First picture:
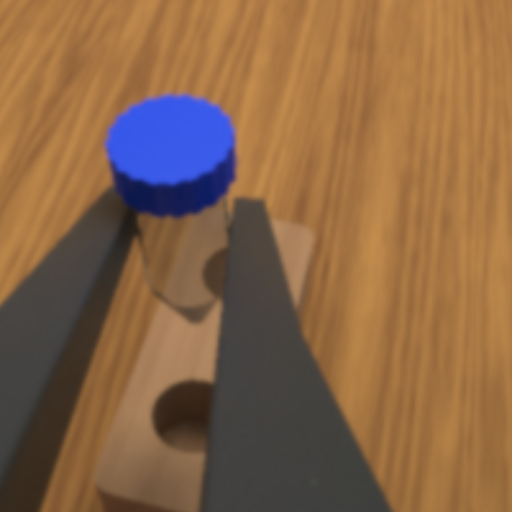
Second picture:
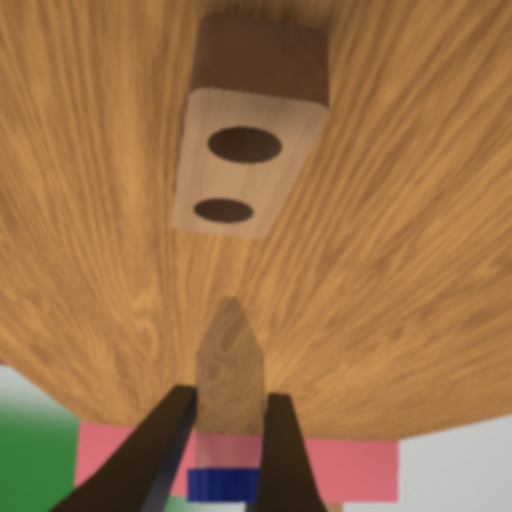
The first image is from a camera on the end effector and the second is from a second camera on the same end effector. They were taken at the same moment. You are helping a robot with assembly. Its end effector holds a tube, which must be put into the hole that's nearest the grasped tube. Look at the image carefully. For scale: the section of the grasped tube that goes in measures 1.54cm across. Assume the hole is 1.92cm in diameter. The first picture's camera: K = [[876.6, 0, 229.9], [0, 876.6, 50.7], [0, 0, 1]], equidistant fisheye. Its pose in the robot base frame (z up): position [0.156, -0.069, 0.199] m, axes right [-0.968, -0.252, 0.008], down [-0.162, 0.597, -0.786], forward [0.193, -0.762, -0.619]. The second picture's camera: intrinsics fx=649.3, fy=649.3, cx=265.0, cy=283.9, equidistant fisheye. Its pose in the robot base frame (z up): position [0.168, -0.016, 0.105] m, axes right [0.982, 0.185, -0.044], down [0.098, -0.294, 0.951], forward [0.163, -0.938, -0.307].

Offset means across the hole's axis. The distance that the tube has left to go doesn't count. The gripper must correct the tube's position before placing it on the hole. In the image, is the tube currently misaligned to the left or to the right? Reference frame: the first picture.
To the right

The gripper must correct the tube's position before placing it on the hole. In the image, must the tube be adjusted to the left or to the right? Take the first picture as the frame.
To the left

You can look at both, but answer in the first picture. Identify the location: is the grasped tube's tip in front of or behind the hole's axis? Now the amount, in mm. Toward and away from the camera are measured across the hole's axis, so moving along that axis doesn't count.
0 mm

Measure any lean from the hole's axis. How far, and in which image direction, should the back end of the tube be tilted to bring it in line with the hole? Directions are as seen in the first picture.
3.7° to the right
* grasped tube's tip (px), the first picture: [196, 315]
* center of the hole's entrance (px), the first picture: [194, 415]
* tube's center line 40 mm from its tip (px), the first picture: [174, 167]
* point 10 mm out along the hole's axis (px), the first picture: [193, 394]
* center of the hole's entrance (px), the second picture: [244, 146]
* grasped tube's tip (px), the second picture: [229, 297]
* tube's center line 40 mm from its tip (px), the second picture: [230, 473]
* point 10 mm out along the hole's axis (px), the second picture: [242, 180]
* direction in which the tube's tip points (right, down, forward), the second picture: [-0.02, -0.95, 0.31]
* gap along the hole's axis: 40 mm
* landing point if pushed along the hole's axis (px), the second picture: [239, 145]
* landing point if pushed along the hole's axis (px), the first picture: [200, 416]
